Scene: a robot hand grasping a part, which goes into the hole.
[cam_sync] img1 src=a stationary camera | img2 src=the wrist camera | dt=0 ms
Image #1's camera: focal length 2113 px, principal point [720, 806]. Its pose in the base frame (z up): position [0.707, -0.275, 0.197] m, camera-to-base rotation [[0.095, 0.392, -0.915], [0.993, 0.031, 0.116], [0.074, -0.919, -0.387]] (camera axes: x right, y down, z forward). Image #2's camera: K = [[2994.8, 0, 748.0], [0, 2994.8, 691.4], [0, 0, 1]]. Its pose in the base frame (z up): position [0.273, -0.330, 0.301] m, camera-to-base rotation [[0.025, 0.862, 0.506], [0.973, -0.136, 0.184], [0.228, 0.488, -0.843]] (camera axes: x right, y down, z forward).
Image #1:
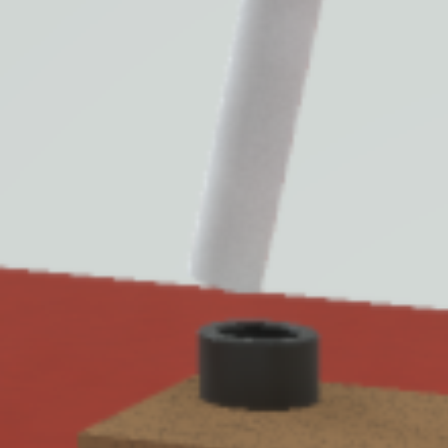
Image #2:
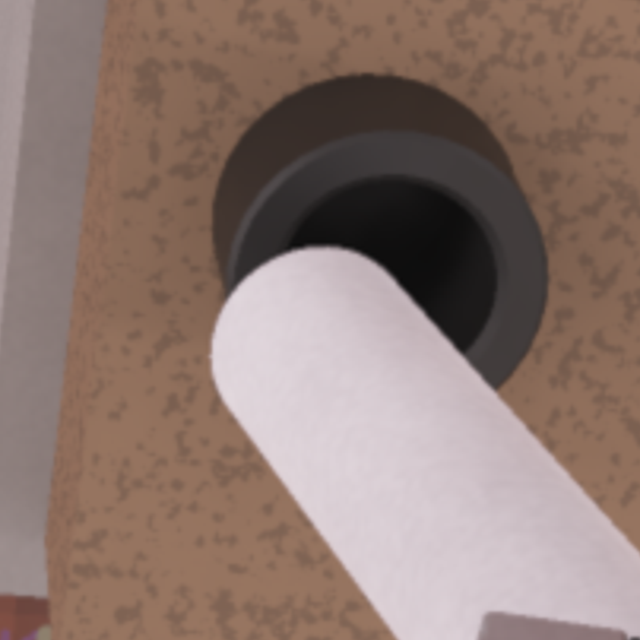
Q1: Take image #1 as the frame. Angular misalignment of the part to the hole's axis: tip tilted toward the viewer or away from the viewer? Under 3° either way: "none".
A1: away
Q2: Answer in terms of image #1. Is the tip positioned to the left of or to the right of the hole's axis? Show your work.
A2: Tip at [224, 280], hole at [259, 330]
Gap along the axis ≈ 7.9 mm
Pushed straight in, it lands at [225, 328]
Its miss has a component of 34.2 px to the left
Scale that way ≈ 6.13 px/mm
Offset = 34.2 / 6.13 = 5.6 mm
Answer: left
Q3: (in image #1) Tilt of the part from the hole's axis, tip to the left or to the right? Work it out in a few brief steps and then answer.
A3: Tip at [224, 280]
30 mm back along its center line: [261, 99]
If it were straight, that would be at [221, 90]
The difference has a component of 40.4 px to the right
At about 6.41 px/mm, that's 40.4 / 6.41 = 6.3 mm
Its tail end leans asin(6.3 / 30) = 12° that way, so its tip points to the left
Answer: left
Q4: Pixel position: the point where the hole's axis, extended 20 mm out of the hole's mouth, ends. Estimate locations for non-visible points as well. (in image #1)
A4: [257, 207]
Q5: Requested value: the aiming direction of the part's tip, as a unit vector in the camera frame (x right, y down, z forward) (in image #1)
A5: [-0.29, 0.87, 0.39]
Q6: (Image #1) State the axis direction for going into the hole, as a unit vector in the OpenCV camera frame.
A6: [-0.07, 0.92, 0.39]
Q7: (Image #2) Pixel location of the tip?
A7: [311, 344]
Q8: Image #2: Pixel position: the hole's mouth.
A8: [390, 288]
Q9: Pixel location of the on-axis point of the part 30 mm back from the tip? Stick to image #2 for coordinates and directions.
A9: [500, 577]
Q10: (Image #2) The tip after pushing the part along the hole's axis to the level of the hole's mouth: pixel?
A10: [298, 295]
